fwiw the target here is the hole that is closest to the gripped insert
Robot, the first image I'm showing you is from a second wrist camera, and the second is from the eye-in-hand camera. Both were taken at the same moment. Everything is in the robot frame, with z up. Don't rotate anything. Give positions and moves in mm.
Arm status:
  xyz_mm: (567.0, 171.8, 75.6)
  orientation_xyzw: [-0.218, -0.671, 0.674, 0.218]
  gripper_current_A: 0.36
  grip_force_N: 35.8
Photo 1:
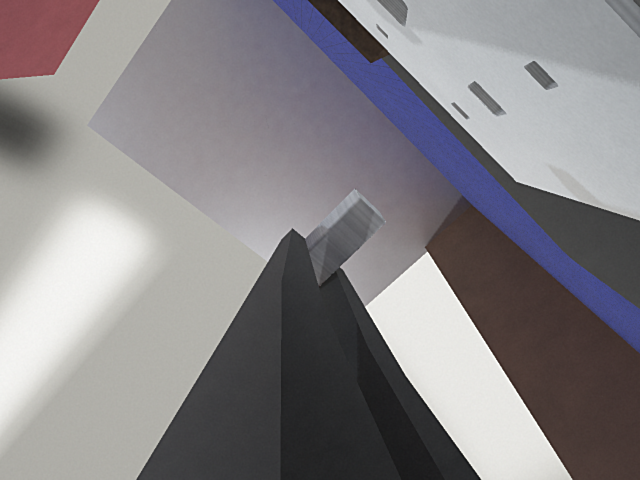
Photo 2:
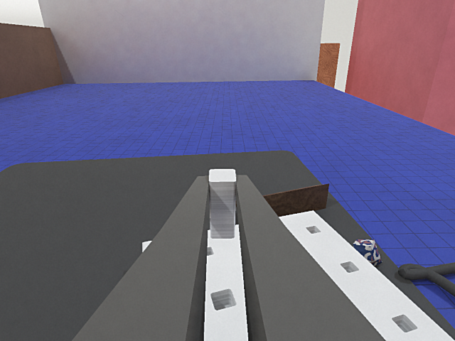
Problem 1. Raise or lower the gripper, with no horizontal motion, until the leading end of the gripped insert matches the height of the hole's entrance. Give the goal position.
(567.0, 171.8, 39.7)
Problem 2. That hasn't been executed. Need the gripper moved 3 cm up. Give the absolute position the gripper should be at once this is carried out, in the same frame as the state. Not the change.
(567.0, 171.8, 105.6)
